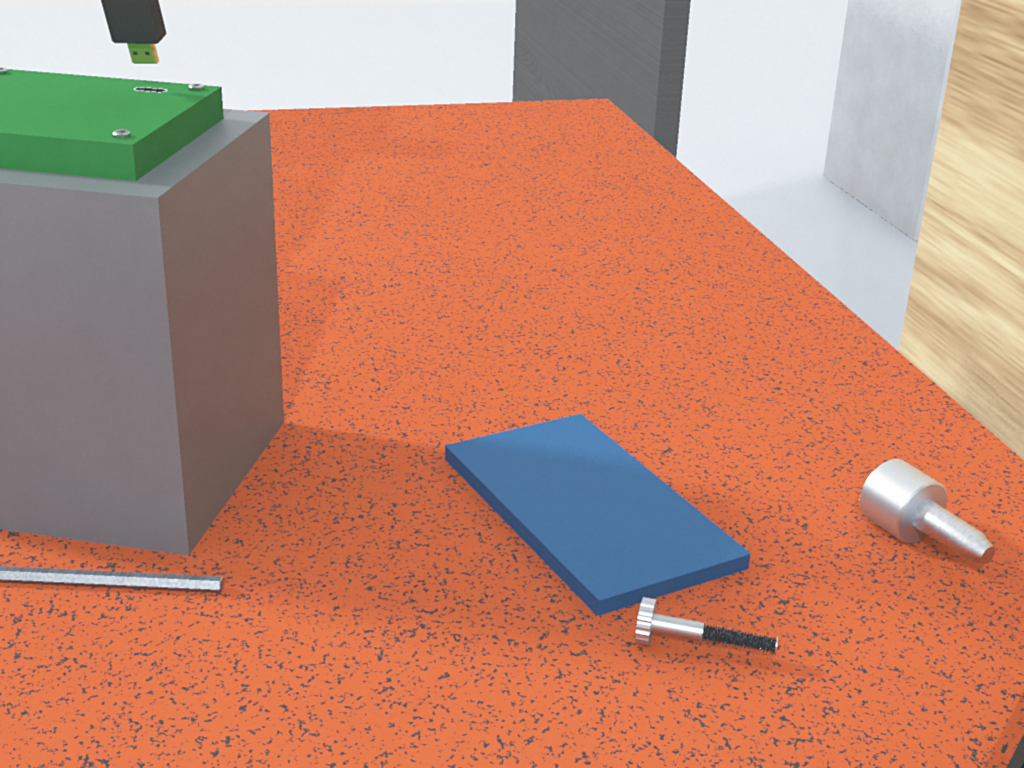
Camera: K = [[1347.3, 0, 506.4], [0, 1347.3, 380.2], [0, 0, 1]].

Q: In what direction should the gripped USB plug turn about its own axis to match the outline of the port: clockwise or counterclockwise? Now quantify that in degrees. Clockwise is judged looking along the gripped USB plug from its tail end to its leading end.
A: 1° counterclockwise
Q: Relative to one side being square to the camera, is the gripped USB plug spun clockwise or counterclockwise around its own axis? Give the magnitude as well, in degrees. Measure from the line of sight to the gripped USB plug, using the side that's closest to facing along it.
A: 29° clockwise
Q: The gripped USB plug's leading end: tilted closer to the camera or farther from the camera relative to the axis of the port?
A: farther
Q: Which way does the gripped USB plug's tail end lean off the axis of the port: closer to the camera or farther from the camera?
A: closer
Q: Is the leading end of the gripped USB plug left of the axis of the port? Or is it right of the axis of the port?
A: left
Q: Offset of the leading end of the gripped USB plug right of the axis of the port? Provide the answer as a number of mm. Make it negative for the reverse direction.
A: -0.6
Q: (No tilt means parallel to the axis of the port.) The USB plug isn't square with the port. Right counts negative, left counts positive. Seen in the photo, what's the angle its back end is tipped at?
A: 9°
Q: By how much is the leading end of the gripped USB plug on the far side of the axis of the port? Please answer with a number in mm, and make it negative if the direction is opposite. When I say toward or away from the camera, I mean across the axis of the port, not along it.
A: -1.2
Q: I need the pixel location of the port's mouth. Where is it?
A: (150, 89)
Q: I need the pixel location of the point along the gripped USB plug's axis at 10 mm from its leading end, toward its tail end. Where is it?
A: (137, 28)
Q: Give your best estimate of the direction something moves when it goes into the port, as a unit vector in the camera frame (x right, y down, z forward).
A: [-0.03, 0.89, 0.45]
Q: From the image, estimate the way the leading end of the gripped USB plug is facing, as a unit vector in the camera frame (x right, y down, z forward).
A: [0.08, 0.78, 0.62]
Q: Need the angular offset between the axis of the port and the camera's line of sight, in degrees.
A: 76
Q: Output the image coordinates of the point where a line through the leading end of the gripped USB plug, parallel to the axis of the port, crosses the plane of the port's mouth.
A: (148, 91)
